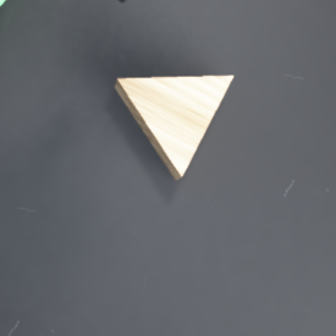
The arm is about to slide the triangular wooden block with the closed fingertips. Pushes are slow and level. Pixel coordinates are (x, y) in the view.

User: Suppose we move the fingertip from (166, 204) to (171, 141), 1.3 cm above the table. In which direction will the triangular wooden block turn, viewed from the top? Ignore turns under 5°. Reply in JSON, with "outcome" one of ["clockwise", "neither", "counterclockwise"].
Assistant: {"outcome": "counterclockwise"}
